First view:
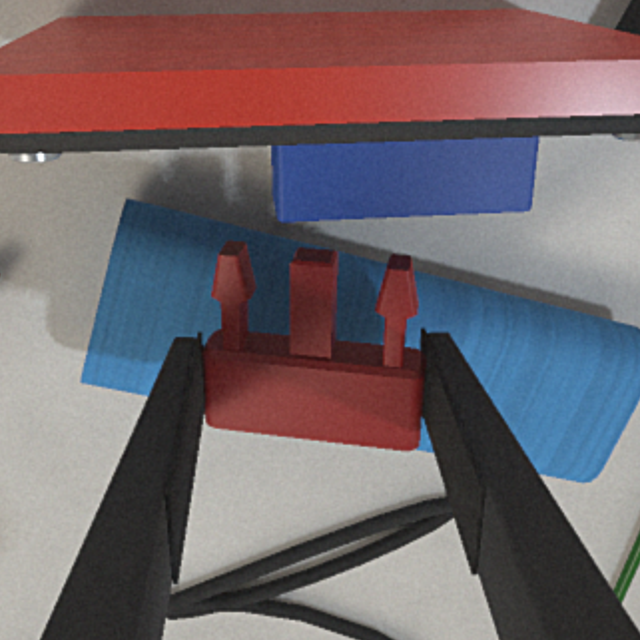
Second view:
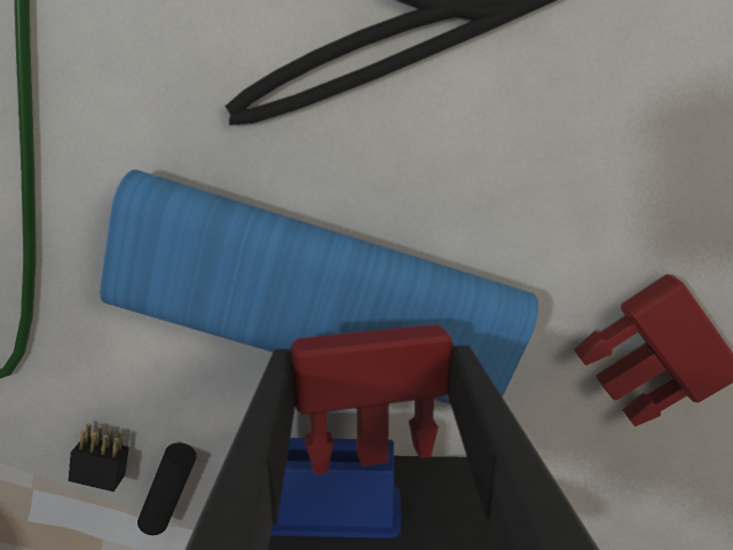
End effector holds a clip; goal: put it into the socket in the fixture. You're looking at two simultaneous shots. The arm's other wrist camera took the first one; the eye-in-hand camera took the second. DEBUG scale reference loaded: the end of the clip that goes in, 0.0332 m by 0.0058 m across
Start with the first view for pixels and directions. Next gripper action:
Swing the clip's tail end 2° toward the viewer, pivoting on its leading end. Roll it 16° clockwise, as seen from its tail end. Move the clip 13.3 mm to the right and 10.4 mm away from the viewer. Then slide it straight in.

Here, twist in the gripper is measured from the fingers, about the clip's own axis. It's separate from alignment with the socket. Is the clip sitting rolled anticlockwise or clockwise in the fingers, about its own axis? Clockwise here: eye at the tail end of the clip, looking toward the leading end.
Anticlockwise
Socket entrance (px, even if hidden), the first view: (398, 203)
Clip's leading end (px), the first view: (314, 255)
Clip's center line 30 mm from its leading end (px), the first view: (312, 411)
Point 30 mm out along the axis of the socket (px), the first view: (391, 360)
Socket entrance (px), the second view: (317, 453)
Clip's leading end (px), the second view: (372, 458)
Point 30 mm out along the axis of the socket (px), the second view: (312, 354)
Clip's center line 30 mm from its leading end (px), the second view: (372, 349)
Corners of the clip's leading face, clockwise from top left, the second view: (311, 460), (424, 442), (432, 456), (314, 475)
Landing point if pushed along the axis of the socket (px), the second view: (372, 474)
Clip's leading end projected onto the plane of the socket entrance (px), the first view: (314, 224)

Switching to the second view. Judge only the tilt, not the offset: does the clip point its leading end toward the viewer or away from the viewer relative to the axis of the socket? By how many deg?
Toward, 2°
